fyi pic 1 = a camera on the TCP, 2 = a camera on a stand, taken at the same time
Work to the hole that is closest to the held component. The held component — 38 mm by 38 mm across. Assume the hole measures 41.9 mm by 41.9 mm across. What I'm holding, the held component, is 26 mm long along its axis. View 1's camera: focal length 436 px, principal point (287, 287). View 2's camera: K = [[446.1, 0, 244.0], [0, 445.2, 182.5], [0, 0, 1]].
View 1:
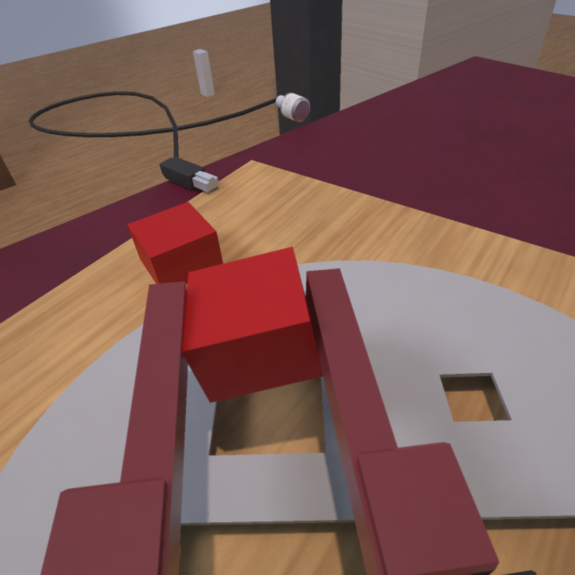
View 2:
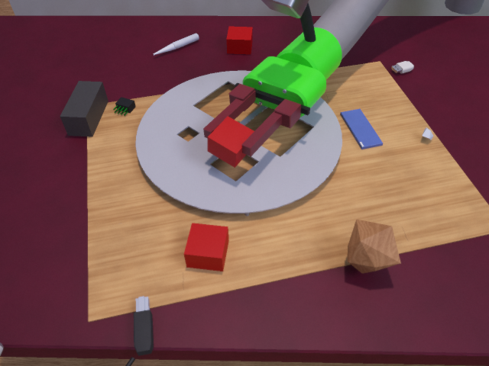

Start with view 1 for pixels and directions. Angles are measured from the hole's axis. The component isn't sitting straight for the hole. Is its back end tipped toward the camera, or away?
Away
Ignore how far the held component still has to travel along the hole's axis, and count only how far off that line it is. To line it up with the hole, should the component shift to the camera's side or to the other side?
the camera's side
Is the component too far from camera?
Yes
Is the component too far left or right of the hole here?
right
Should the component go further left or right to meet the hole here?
left
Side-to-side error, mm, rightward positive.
1 mm
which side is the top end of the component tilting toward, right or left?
left
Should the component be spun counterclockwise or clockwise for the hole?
Clockwise
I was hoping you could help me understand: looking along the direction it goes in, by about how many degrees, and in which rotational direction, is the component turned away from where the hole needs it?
7° counterclockwise
